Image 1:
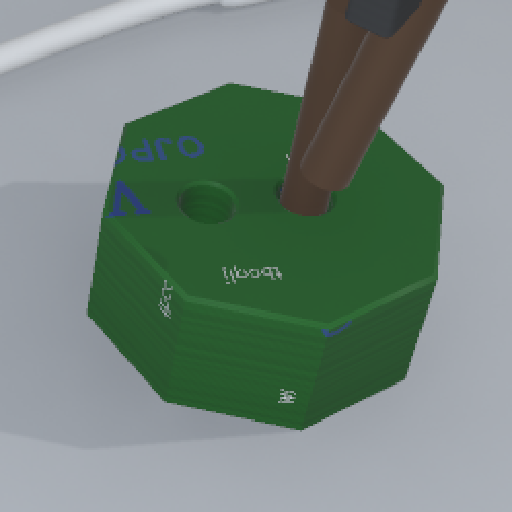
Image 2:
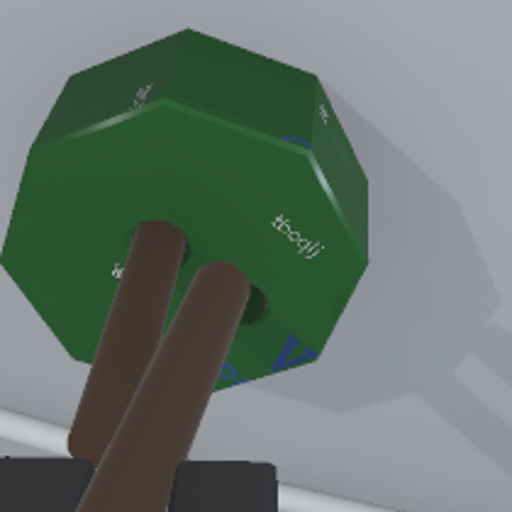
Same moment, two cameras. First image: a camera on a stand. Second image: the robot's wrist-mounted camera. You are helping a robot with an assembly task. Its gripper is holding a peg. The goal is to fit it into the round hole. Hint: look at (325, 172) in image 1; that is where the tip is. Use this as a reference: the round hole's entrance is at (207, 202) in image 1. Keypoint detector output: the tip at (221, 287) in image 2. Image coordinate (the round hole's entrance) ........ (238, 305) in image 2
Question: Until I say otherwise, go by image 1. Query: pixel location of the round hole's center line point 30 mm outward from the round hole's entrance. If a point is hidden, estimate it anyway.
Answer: (234, 65)

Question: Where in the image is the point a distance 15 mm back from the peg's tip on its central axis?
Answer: (361, 104)

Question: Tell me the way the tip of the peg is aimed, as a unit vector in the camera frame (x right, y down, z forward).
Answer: [-0.24, 0.68, 0.69]

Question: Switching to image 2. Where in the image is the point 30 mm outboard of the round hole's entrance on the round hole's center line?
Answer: (216, 443)

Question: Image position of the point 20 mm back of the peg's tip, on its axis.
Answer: (185, 368)

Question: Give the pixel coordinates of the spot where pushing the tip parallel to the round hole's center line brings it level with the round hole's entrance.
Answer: (235, 212)

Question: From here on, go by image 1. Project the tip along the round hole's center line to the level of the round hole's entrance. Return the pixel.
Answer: (304, 254)

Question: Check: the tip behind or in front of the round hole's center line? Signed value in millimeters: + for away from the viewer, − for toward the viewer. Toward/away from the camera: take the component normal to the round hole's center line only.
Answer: -7.3

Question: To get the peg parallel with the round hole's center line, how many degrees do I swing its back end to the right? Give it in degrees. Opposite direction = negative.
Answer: -11

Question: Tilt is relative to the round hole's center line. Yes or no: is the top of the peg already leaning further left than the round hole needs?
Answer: no

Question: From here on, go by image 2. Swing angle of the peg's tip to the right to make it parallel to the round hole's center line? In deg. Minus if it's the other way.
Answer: -7

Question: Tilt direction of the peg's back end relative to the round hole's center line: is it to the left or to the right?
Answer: Left
